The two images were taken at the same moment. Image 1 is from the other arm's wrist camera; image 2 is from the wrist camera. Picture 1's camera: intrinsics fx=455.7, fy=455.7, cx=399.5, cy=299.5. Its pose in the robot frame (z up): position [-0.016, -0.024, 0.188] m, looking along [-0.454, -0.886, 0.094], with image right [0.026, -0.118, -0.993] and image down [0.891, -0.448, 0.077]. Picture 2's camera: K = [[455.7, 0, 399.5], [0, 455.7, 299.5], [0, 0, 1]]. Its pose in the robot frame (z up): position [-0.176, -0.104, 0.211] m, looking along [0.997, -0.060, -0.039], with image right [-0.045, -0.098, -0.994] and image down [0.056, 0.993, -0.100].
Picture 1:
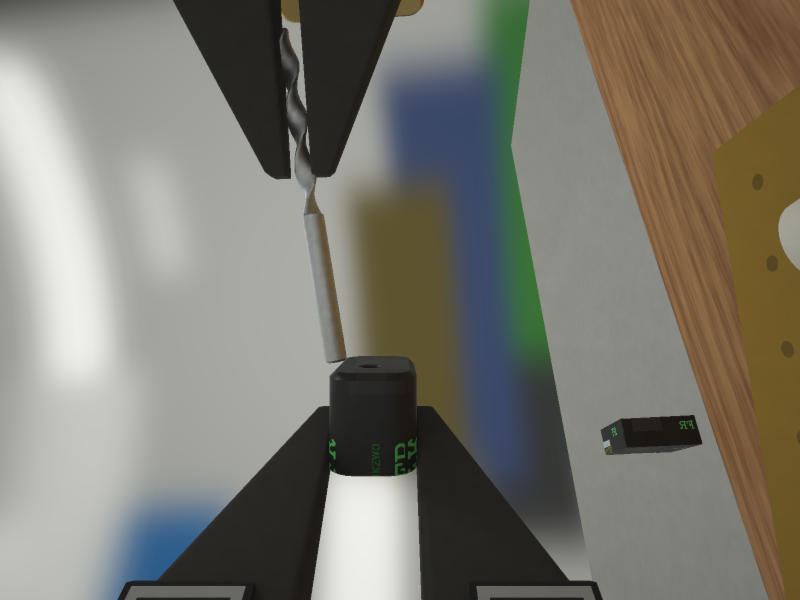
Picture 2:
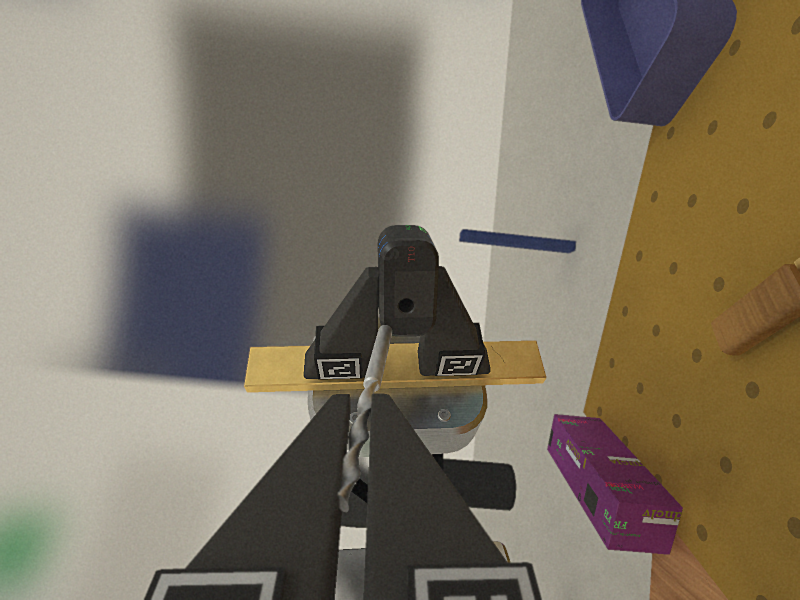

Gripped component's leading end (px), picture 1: (336, 361)
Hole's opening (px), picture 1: (371, 366)
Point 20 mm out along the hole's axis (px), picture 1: (371, 266)
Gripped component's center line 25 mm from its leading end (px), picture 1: (315, 228)
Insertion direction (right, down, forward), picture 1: [0.00, 1.00, -0.01]
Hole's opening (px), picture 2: (406, 306)
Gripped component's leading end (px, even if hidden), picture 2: (385, 330)
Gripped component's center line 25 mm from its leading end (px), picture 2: (373, 378)
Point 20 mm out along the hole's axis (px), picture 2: (413, 339)
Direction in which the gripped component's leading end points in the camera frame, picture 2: [0.09, -0.40, 0.91]
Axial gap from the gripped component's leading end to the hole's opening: 1.8 mm
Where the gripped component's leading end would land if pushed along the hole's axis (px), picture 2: (385, 327)
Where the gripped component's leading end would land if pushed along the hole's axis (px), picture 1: (336, 371)
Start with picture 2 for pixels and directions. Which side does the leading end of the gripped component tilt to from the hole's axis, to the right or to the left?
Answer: Right
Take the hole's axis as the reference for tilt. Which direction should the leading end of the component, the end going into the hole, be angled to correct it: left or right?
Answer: left
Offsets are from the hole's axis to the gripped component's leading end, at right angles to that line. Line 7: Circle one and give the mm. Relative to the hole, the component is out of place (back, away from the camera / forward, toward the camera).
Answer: Back, away from the camera, 5.8 mm
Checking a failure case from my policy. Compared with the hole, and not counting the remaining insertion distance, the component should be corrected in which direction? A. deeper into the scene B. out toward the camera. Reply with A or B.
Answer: B
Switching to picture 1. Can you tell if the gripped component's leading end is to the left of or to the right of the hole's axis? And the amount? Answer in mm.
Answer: 6.7 mm left
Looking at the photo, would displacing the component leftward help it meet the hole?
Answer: No
